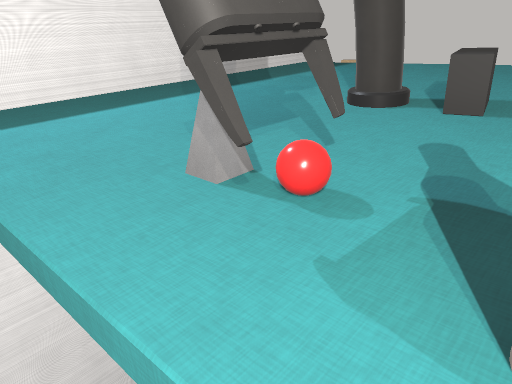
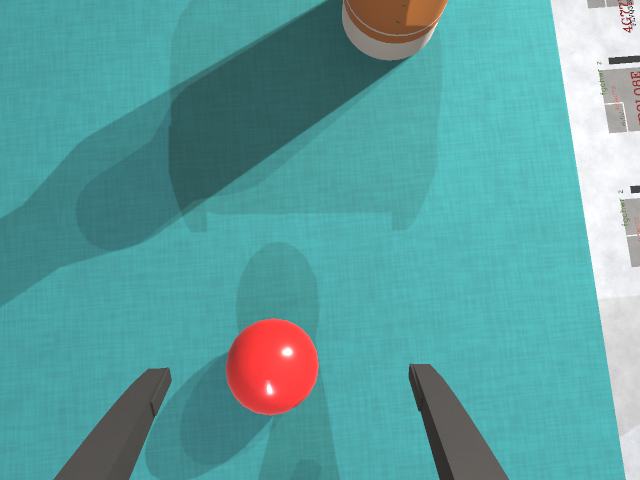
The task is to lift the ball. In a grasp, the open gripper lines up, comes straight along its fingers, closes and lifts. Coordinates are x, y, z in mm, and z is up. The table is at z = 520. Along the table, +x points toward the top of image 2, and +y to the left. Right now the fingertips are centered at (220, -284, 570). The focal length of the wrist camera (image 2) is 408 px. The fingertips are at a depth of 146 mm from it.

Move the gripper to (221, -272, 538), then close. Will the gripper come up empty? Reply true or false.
false

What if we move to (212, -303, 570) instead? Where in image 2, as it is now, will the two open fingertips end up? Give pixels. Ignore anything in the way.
(223, 396) and (462, 392)

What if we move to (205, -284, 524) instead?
(204, 384) and (387, 381)
